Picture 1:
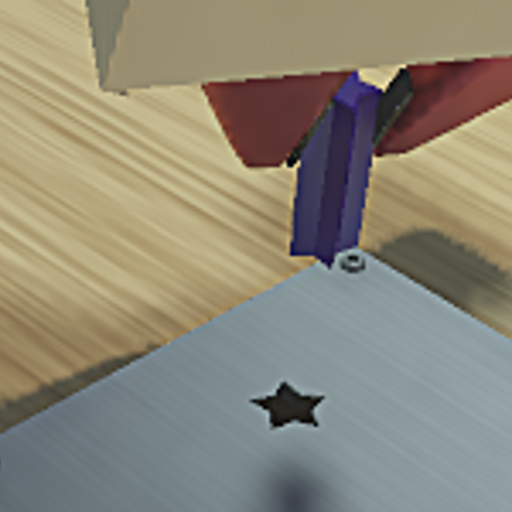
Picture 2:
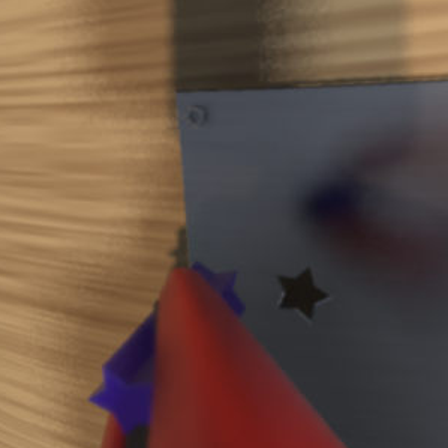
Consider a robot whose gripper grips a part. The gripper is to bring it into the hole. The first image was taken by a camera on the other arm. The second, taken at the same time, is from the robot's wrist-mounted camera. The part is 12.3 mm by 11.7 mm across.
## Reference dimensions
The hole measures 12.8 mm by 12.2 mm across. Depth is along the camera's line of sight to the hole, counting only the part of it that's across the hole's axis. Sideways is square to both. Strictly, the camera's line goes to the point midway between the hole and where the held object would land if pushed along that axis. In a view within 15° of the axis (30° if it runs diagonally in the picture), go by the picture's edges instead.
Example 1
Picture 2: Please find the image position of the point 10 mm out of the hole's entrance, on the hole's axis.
[282, 314]
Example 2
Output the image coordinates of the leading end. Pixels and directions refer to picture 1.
[320, 245]
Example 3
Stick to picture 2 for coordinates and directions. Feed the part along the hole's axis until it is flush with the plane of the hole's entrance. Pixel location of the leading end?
[270, 243]
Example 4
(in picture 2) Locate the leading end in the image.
[215, 289]
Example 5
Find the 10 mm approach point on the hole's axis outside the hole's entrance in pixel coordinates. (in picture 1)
[293, 361]
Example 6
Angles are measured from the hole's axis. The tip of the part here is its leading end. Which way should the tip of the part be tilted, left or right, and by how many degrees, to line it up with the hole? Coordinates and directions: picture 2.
Right, 9 degrees
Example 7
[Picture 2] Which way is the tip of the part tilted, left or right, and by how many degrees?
Left, 9 degrees
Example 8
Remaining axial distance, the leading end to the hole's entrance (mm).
25.5 mm
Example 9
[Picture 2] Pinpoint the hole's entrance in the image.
[300, 294]
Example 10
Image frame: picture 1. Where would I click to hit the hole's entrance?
[290, 406]
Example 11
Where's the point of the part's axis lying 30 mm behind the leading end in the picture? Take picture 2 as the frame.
[140, 385]
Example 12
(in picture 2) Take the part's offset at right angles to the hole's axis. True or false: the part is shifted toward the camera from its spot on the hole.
True
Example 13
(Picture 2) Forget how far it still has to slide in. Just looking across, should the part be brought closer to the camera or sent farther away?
farther away
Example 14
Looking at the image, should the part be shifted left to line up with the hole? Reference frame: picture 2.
No
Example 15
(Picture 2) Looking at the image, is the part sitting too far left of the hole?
Yes
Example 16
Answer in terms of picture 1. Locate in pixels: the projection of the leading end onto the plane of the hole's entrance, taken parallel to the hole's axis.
[309, 362]
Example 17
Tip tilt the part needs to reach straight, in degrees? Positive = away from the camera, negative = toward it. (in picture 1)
-9°
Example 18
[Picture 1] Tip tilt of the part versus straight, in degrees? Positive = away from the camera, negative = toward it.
+9°
